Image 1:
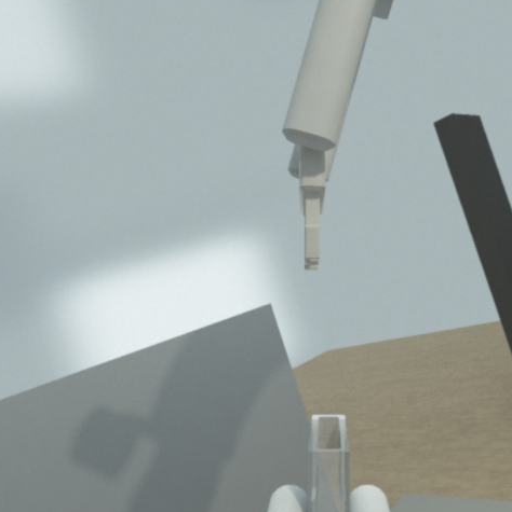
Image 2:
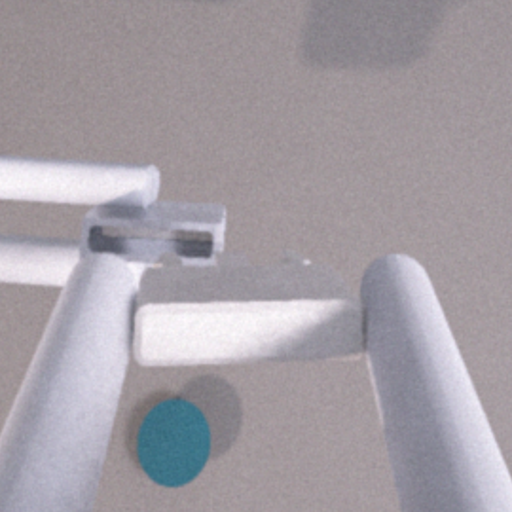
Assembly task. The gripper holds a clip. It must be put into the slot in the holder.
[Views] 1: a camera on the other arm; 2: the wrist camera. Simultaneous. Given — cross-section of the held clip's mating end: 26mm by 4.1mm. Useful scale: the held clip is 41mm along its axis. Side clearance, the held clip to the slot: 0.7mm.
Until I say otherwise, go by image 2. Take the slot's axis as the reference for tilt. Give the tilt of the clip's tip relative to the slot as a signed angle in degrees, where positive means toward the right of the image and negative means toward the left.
-6°

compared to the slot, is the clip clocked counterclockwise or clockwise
counterclockwise

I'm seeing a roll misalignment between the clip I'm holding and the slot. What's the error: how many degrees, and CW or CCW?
3° CCW

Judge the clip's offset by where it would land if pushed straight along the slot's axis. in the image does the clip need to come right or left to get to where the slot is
left

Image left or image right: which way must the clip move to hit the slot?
Image left

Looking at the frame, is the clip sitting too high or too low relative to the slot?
Too high

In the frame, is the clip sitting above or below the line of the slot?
Above

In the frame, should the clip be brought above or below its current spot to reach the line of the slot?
Below
